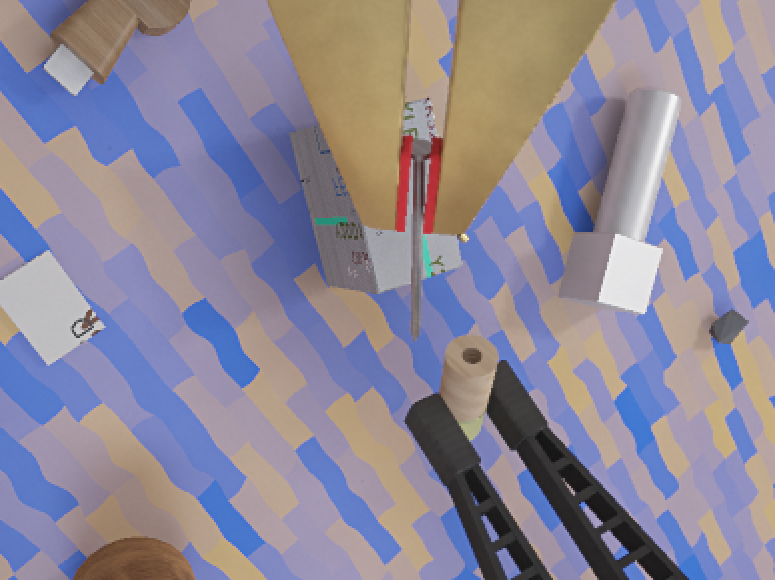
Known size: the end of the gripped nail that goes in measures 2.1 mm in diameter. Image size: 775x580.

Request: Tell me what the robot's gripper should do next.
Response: Tilt the gripped nail's back end 4° right and 5° to the near side, pivoting on its leading end. Shift the gripped nail 13 mm right. Then slide it straight in.
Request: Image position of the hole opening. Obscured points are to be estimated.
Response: (471, 355)
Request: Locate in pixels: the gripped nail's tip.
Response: (414, 341)
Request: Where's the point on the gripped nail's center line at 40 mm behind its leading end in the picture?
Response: (418, 184)
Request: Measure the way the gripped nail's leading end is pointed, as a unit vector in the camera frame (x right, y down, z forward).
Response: [0.02, 0.58, 0.81]
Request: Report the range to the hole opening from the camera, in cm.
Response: 18.0 cm
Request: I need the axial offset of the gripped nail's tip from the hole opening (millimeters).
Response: 1 mm
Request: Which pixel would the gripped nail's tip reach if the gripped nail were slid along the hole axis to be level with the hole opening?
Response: (414, 344)
